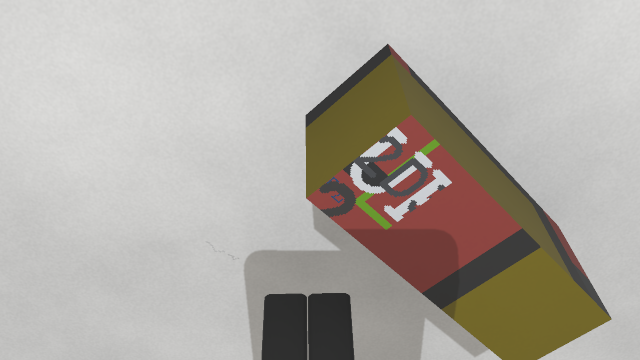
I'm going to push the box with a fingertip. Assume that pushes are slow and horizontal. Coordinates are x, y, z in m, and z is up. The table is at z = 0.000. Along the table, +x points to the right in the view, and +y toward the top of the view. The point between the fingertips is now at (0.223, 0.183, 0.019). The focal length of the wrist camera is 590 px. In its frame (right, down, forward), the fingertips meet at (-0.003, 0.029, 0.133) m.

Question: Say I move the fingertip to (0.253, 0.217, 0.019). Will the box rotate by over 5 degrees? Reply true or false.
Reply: true
